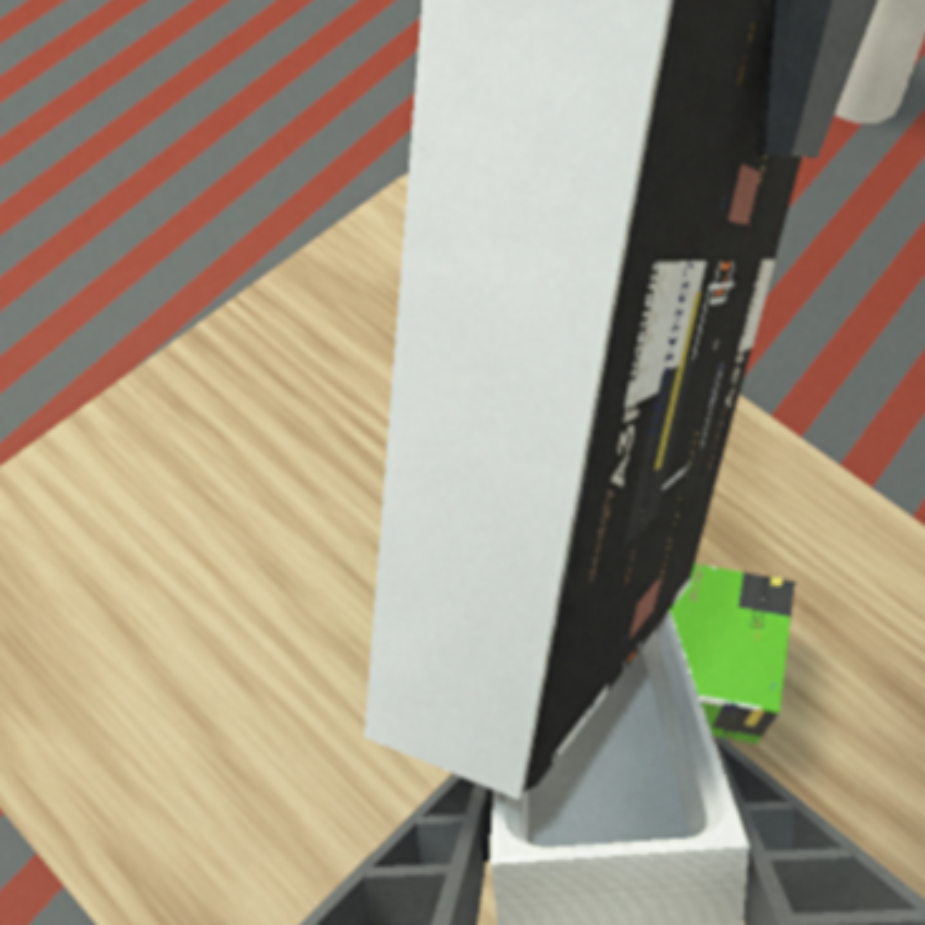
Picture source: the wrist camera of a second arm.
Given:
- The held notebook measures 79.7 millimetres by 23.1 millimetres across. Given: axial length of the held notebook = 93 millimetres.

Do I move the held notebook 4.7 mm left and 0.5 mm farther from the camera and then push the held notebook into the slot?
No. That move goes the wrong way. Tilt the held notebook's rear end 12 degrees left, pivoting on its leading end. Turn it 25 degrees counterclockwise, as seen from its rear end. Shift the held notebook 4.7 mm right and 0.5 mm farther from the camera. Then push it straight in.
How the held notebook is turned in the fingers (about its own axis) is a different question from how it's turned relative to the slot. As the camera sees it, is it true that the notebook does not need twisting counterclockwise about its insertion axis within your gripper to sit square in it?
Yes
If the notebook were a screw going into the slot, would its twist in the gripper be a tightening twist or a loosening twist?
It would be a loosening twist of 28 degrees.
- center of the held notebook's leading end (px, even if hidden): (563,640)
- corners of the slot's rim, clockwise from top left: (521,570), (638,564), (714,825), (519,838)
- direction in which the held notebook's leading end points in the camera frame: [-0.18, 0.87, 0.45]
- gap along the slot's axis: 5.4 mm
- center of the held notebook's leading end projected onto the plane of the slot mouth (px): (565,669)
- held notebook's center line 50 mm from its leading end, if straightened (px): (547,308)
